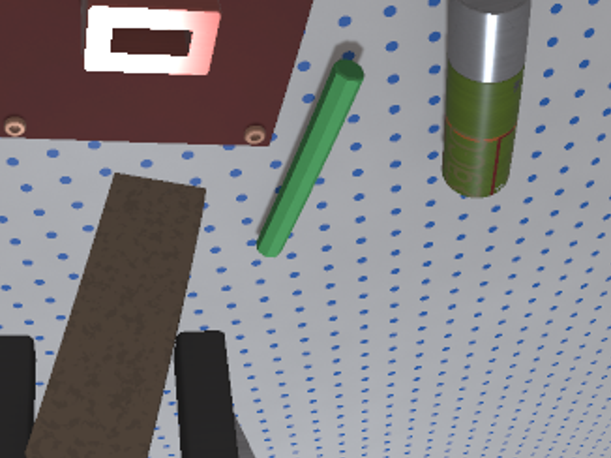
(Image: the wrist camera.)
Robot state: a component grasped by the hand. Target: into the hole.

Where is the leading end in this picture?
[159, 190]
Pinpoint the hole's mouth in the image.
[151, 41]
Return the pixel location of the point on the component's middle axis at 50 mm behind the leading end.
[90, 448]
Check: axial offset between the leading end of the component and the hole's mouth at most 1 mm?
no
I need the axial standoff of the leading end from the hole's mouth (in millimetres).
40.5 mm
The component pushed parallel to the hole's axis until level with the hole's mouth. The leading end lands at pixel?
[144, 41]
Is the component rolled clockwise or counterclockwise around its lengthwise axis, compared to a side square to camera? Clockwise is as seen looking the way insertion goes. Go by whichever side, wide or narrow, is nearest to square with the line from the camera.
counterclockwise
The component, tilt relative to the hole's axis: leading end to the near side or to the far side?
far side
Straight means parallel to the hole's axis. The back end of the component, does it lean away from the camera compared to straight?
No
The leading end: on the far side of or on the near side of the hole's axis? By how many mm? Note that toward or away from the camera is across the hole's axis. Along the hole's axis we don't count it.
near side, 0.2 mm
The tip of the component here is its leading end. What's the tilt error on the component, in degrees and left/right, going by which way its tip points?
15° right
